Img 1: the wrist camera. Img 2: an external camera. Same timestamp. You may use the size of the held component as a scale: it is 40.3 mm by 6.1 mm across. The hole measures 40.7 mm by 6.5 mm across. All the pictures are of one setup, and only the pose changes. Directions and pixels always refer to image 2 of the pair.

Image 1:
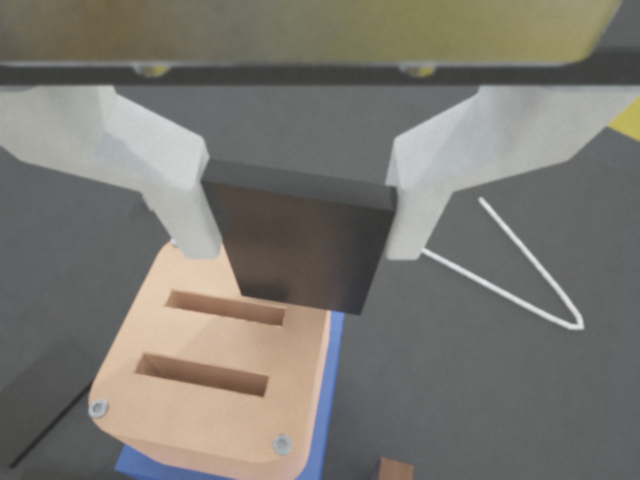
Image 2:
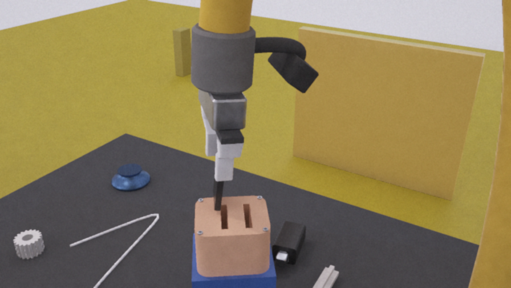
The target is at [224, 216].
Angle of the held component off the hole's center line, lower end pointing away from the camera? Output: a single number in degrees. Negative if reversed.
-2.5

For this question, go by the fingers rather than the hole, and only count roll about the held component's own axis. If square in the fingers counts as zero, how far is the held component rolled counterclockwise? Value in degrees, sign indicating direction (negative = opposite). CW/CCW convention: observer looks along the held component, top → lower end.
-9.2

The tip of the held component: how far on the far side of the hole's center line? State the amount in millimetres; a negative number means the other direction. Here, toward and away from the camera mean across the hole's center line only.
25
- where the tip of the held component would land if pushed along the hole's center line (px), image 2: [216, 202]

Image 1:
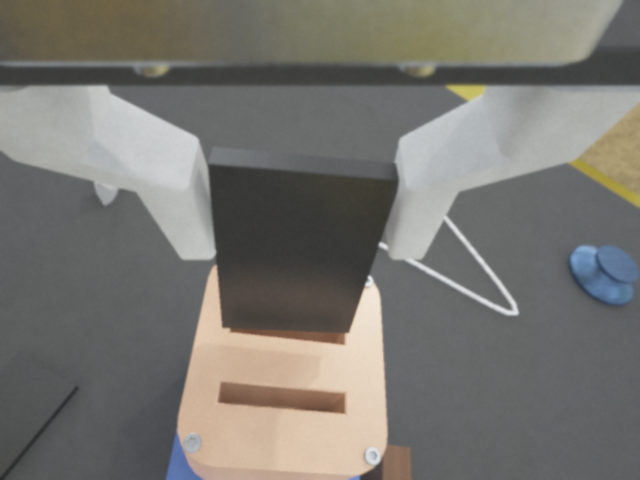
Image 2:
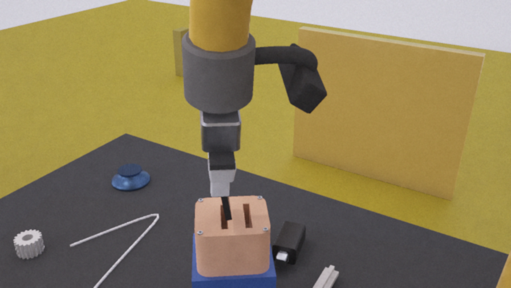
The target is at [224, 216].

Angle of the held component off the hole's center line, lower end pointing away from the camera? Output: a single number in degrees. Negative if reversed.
5.1

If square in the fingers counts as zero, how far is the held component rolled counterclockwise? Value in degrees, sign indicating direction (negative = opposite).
1.5

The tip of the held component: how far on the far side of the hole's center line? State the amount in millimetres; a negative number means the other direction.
-2
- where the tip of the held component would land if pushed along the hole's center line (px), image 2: [227, 217]

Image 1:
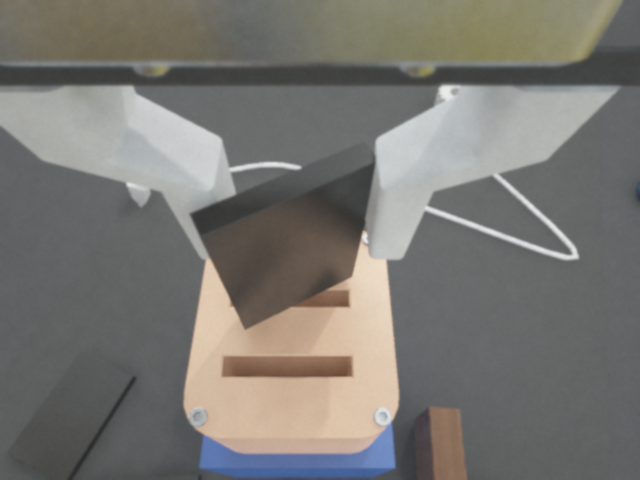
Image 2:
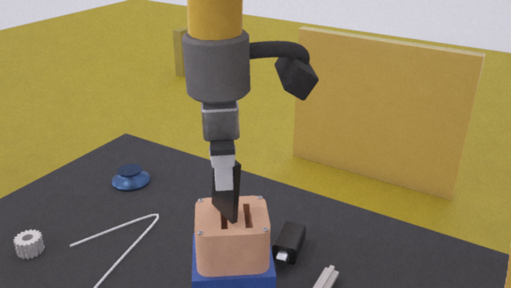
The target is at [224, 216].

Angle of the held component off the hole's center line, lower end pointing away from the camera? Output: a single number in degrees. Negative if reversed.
-1.5

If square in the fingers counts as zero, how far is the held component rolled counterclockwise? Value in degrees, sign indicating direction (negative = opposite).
28.1

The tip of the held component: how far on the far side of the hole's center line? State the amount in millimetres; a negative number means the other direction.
2
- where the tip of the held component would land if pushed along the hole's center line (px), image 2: [224, 214]

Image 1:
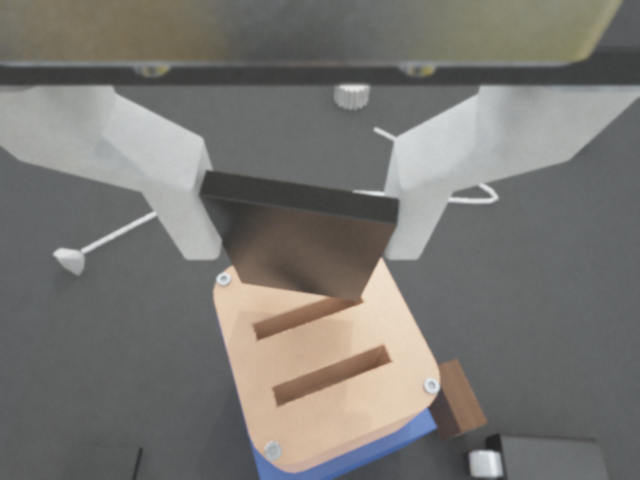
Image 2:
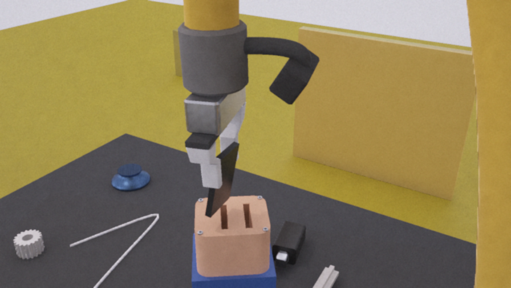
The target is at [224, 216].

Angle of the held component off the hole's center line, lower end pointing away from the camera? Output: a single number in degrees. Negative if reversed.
1.9

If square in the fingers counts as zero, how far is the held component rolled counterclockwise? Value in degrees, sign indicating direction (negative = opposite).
-8.4

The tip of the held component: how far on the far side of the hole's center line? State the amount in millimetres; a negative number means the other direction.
0
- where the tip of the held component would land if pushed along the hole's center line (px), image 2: [217, 216]
